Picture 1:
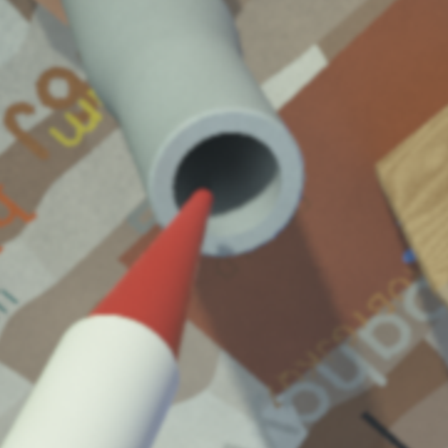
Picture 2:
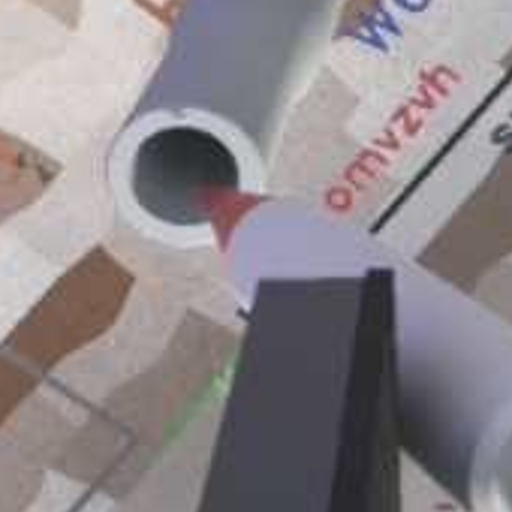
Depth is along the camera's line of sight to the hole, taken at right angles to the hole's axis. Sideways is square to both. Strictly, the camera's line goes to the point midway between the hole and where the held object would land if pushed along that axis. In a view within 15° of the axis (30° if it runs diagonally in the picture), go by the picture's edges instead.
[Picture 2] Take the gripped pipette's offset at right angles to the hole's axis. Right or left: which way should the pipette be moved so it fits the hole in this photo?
left
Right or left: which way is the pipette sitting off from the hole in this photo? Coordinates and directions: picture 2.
right
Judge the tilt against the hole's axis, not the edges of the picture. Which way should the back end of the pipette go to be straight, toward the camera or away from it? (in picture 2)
Away from the camera, by 20°.
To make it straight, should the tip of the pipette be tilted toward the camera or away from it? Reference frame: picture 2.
The tip should be tilted 20° toward the camera.
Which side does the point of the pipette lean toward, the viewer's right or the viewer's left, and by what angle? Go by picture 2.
The viewer's left, 16°
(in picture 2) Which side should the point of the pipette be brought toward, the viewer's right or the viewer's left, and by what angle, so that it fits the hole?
The viewer's right, 16°
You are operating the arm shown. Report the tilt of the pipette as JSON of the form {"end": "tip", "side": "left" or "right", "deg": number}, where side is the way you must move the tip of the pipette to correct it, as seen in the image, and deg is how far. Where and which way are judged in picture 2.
{"end": "tip", "side": "right", "deg": 16}
